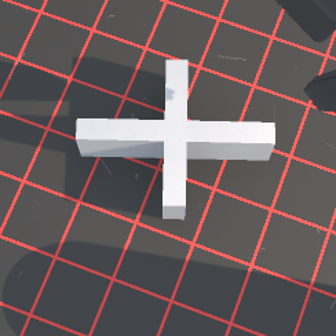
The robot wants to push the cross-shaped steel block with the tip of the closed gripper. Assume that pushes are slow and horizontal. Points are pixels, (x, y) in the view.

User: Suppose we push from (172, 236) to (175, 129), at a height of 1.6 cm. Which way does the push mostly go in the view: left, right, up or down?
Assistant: up

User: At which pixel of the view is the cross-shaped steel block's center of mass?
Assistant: (175, 139)

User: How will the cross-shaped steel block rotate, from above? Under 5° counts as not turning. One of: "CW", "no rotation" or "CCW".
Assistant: no rotation
